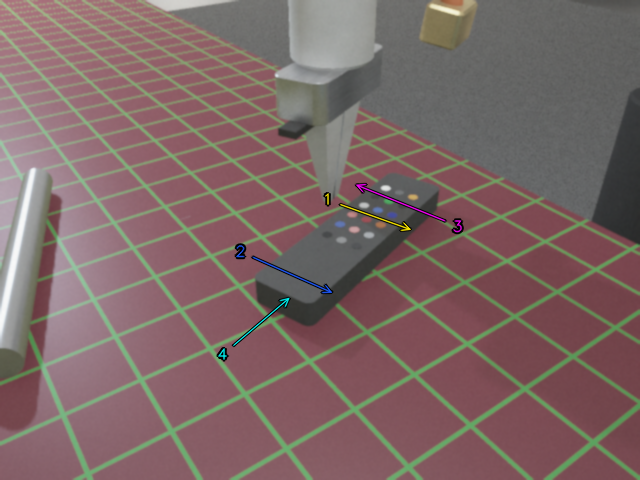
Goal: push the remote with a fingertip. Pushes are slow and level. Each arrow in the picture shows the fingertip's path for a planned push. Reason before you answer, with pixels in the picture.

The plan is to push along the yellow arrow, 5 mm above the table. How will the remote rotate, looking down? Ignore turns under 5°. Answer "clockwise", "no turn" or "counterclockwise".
Center of mass: [357, 238]
Path: [340, 204] to [409, 229]
Looking along the push, its line passes 39 mm left of the center of mass.
Pushing on the left turns it clockwise.
Answer: clockwise
